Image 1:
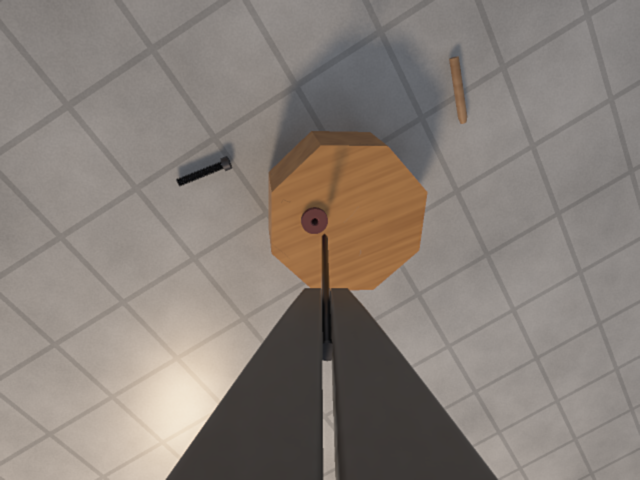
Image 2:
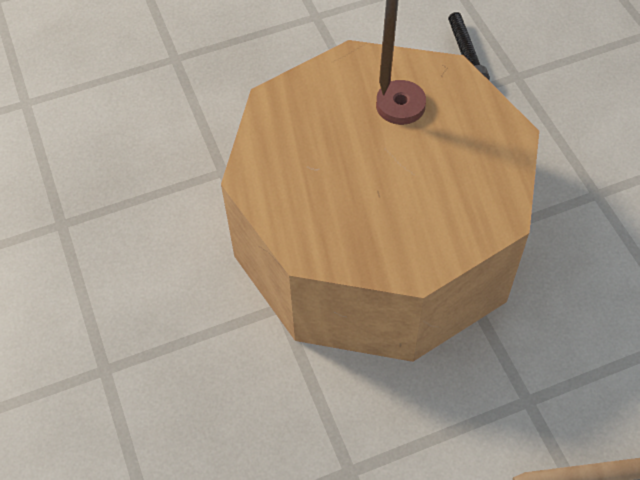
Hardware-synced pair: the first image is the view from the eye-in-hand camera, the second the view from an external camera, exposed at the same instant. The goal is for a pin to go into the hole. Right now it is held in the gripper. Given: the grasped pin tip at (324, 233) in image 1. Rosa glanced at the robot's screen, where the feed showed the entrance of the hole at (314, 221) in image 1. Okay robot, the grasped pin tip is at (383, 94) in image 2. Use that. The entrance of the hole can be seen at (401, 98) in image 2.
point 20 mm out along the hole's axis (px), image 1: (321, 241)
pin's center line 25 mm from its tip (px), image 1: (325, 259)
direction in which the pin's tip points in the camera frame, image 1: [0.00, -0.39, 0.92]
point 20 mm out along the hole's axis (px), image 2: (406, 35)
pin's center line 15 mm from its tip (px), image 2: (388, 40)
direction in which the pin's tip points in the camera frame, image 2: [-0.02, 0.64, 0.77]
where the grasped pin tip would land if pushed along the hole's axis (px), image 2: (382, 108)
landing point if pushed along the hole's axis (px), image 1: (322, 229)
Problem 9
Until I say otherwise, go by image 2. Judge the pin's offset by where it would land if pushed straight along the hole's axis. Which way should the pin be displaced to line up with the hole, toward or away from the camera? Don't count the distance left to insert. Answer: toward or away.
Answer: away
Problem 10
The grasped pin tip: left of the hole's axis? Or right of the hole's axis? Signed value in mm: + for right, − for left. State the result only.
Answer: -4.0
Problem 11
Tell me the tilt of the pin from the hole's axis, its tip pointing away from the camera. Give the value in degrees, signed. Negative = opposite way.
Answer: -8
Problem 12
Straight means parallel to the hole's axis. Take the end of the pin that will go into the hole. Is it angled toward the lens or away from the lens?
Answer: Toward the lens
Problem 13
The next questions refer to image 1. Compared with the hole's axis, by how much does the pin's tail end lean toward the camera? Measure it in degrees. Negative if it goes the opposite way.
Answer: +3
